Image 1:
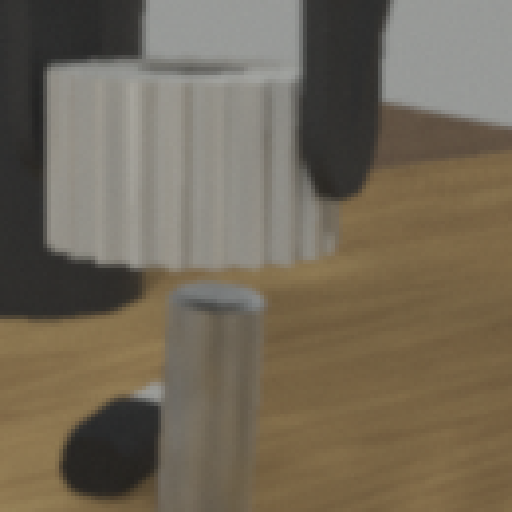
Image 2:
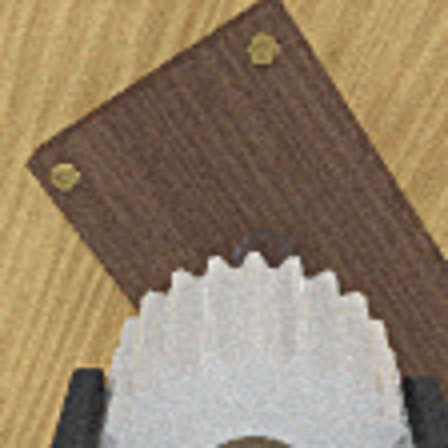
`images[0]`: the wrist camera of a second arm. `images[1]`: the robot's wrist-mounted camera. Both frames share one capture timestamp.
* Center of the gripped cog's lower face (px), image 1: (191, 244)
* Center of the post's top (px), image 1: (217, 292)
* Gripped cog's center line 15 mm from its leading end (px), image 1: (193, 131)
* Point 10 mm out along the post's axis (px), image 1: (221, 221)
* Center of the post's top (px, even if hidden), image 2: (254, 409)
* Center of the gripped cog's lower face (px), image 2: (252, 378)
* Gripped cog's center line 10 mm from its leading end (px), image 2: (253, 421)
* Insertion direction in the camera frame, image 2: [0.08, -0.46, 0.89]
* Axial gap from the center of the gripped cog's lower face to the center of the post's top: 0.009 m
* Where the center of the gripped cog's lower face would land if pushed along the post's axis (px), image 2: (256, 347)
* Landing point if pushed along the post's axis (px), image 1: (188, 308)
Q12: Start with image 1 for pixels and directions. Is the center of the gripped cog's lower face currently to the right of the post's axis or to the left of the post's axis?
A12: Left
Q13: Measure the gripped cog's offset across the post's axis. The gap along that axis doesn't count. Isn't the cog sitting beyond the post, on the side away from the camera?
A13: No
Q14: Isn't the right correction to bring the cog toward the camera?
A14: No
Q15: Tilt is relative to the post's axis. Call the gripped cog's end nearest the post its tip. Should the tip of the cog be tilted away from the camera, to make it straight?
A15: Yes
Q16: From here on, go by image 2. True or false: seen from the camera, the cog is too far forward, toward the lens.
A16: True
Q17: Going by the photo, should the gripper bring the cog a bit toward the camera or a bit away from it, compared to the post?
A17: A bit away from the camera, 10 mm.
